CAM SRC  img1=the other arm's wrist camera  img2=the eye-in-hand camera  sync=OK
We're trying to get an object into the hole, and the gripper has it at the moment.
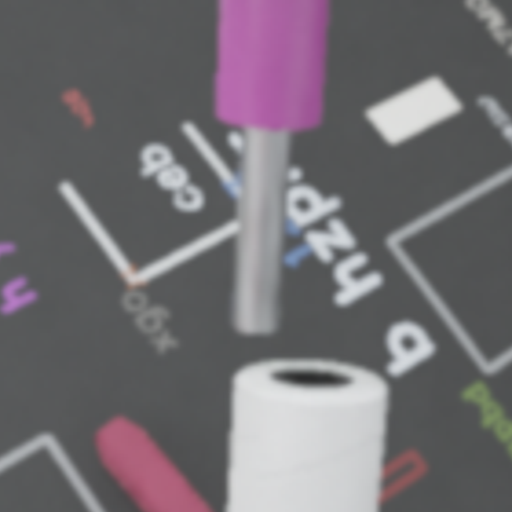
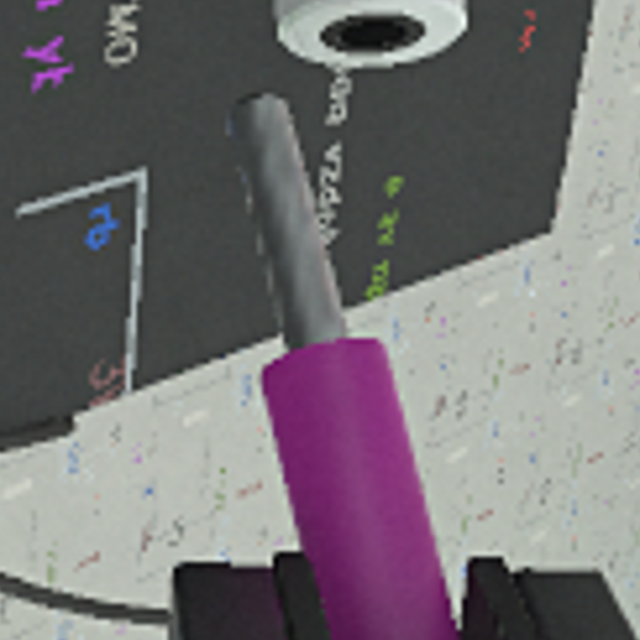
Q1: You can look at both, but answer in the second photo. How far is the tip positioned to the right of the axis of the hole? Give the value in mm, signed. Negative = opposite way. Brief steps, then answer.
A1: Tip at x=254, y=104, hole at x=372, y=33
Gap along the axis ≈ 1.4 mm
Pushed straight in, it lands at x=252, y=83
Its miss has a component of 123.7 px to the left
Scale that way ≈ 16.05 px/mm
Offset = 123.7 / 16.05 = 7.7 mm
Answer: -7.7

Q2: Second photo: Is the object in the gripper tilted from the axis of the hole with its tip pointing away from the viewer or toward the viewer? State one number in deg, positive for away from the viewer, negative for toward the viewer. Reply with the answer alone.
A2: 5

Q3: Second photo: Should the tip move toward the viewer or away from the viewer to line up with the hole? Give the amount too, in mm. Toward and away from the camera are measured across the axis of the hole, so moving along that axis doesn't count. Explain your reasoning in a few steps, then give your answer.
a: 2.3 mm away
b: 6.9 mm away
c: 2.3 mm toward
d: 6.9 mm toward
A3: The second photo: tip at x=254, y=104, hole at x=372, y=33
The first photo: tip at x=255, y=330, hole at x=311, y=378
Let g be the gap along the axis, d the offset away from the second photo's camera, and s the offset to the right in the second photo
s ≈ -7.7 mm
In the second photo it looks 3.9 mm out along the axis: 0.92 g + 0.39 d + 0.01 s = 3.9
In the first photo it looks -4.8 mm across the axis (right is positive): -0.97 d - 0.25 s = -4.8
Solving: g = 1.4 mm, d = 6.9 mm
Answer: d

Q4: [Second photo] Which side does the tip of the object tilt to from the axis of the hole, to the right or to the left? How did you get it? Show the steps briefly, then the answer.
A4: Tip at x=254, y=104
30 mm back along its center line: x=369, y=550
If it were straight, that would be at x=282, y=568
The difference has a component of 87.9 px to the right
At about 16.69 px/mm, that's 87.9 / 16.69 = 5.3 mm
Its tail end leans asin(5.3 / 30) = 10° that way, so its tip points to the left
Answer: left
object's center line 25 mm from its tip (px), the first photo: x=273, y=27
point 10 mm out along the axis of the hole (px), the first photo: x=318, y=246
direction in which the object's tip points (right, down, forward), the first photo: [0.01, 0.87, 0.50]
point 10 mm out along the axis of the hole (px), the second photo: x=387, y=188
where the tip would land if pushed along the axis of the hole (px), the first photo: x=254, y=347

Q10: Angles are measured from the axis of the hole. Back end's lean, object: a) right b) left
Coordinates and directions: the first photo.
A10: a

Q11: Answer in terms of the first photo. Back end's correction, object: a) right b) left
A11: b

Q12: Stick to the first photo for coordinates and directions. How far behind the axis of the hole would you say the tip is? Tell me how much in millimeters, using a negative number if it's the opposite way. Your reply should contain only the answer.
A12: 9.3
